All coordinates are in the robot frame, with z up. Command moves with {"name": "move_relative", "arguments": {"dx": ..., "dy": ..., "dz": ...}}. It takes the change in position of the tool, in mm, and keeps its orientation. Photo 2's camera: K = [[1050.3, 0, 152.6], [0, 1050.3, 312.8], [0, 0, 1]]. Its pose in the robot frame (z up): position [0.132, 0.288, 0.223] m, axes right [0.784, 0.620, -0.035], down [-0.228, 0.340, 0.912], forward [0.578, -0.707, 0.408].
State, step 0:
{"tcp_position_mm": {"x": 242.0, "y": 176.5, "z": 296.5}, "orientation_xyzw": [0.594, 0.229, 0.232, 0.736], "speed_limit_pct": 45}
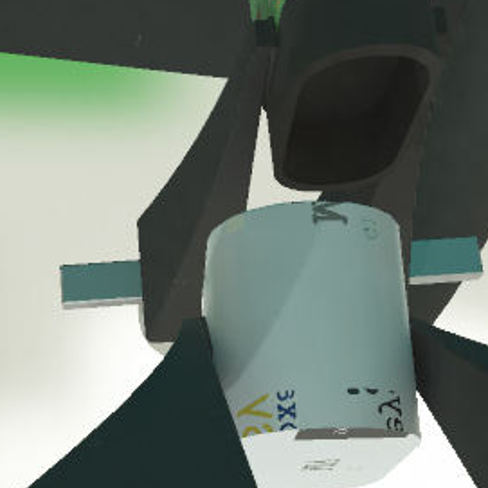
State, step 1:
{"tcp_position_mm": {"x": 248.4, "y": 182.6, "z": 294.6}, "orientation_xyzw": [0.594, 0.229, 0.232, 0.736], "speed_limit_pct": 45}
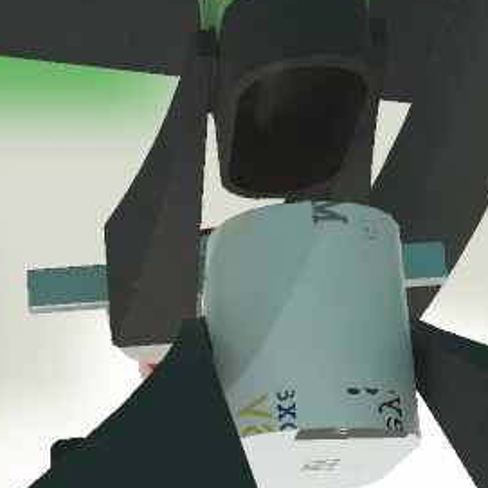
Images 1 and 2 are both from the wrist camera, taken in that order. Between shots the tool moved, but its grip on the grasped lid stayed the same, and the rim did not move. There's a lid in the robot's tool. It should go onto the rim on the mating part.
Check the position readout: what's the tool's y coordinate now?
182.6

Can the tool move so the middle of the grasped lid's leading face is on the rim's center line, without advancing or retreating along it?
{"name": "move_relative", "arguments": {"dx": -4.2, "dy": 6.5, "dz": -7.3}}

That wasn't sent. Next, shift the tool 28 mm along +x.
{"name": "move_relative", "arguments": {"dx": 28.0, "dy": 0.0, "dz": 0.0}}

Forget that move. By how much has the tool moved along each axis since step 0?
{"x": 6.4, "y": 6.1, "z": -1.9}
